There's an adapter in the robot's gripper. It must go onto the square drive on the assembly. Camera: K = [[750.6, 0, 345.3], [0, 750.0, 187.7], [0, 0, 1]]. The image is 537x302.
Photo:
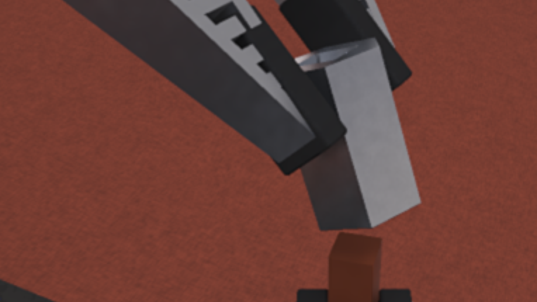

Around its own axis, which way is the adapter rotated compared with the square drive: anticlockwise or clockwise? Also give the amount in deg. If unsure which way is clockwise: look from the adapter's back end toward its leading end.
13 degrees clockwise

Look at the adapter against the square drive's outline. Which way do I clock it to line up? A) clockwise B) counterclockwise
B

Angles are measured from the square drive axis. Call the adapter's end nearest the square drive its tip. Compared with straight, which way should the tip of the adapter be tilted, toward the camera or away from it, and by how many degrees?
Away from the camera, 13°

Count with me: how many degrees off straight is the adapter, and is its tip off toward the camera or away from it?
13 degrees, toward the camera.

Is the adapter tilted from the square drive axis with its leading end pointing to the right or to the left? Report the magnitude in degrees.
17 degrees right

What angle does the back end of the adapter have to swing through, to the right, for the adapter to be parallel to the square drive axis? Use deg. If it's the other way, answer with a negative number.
+17

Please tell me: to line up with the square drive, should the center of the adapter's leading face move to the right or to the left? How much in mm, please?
2 mm left

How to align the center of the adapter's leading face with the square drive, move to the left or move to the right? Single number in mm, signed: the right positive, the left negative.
-2

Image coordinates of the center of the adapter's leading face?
(368,207)

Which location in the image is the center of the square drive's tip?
(355,247)

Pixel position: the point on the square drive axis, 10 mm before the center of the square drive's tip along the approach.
(356,208)

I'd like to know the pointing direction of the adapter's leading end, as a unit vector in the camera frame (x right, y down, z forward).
[0.27, 0.91, 0.32]

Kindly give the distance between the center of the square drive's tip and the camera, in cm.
15.6 cm

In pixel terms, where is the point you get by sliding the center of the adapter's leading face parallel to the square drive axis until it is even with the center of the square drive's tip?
(367,249)

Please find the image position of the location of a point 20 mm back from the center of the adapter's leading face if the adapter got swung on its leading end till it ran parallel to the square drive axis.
(372,117)

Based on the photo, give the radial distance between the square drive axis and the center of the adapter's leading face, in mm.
2
